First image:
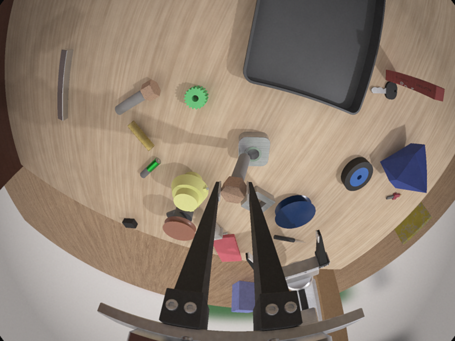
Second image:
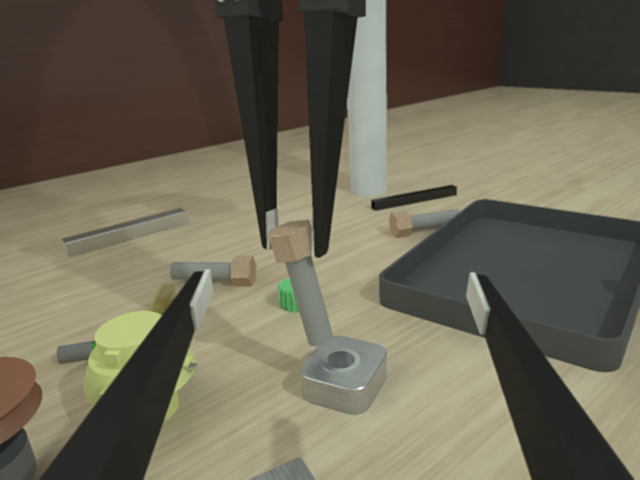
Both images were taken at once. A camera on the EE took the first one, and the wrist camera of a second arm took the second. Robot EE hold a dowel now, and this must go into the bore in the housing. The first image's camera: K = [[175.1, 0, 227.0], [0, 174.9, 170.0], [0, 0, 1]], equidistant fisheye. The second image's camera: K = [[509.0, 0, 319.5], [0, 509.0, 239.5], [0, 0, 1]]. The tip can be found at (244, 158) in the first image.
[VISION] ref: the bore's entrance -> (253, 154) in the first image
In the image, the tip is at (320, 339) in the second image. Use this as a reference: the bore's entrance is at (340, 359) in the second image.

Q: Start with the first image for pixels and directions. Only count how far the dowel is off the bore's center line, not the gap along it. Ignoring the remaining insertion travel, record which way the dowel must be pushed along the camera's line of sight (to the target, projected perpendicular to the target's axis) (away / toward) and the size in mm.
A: Away, 2 mm

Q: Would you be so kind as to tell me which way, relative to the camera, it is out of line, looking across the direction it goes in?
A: Toward the camera

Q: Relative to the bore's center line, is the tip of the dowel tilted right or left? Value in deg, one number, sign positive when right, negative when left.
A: +12

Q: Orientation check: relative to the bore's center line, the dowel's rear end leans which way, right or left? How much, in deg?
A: 12° left
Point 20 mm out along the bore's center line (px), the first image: (254, 163)
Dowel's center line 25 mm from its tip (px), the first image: (240, 170)
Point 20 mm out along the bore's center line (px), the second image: (338, 326)
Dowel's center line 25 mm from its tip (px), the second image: (308, 296)
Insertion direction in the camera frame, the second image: [0.06, 0.92, 0.39]
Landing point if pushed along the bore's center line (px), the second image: (321, 354)
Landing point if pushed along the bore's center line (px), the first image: (244, 154)

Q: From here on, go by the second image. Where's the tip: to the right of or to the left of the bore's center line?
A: Left

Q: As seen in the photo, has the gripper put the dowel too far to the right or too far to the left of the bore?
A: It has put it too far to the left.
